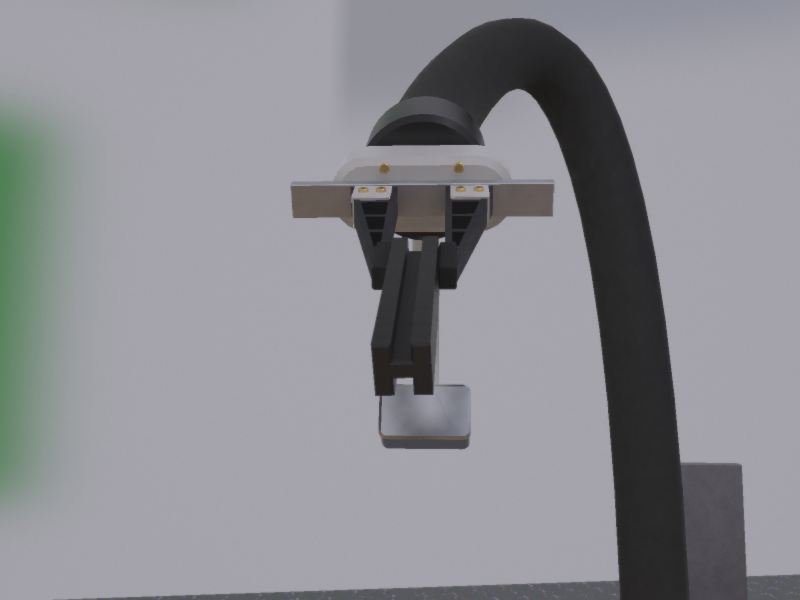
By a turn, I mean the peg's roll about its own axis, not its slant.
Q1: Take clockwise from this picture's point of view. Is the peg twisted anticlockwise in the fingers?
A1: Yes
